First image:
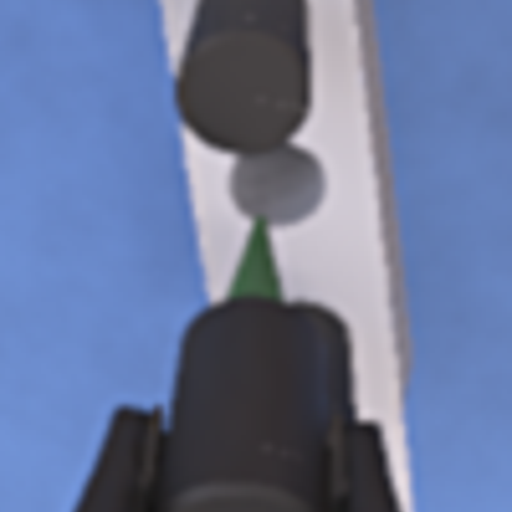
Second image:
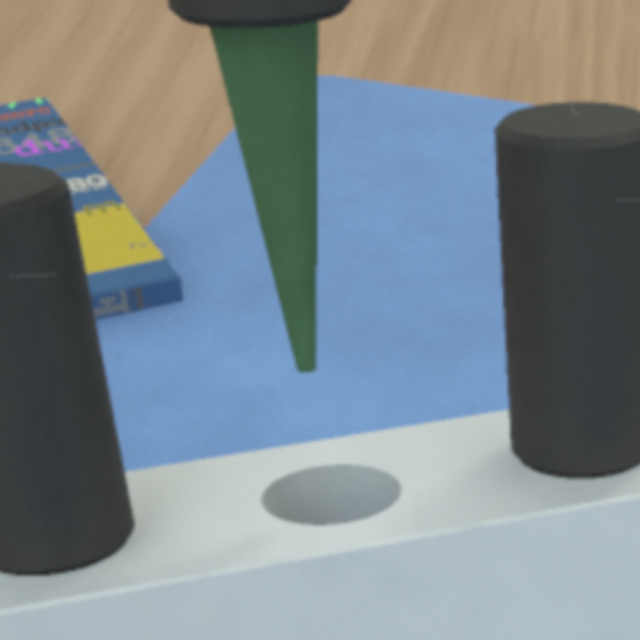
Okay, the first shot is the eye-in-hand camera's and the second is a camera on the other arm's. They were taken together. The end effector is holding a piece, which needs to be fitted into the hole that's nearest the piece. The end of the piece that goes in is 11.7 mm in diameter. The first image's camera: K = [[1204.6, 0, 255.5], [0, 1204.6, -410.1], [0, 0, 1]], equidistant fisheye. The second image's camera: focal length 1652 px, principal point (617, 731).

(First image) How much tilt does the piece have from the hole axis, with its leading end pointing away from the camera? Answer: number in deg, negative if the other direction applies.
0
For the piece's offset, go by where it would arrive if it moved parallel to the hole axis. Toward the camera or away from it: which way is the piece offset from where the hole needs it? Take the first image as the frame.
Toward
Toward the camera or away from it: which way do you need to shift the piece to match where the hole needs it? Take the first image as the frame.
Away
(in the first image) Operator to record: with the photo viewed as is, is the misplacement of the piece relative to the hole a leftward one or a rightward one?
Leftward
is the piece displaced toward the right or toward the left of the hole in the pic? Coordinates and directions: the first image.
toward the left
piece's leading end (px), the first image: (260, 222)
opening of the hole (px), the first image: (277, 184)
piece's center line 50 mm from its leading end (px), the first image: (249, 391)
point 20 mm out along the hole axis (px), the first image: (275, 235)
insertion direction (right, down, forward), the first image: [0.03, 0.05, 1.00]
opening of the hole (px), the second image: (331, 493)
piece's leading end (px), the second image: (306, 369)
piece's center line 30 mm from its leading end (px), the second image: (274, 107)
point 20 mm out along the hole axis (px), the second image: (313, 341)
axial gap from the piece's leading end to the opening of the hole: 17.7 mm
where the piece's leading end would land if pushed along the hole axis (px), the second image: (323, 503)
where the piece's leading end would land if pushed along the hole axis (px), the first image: (262, 178)
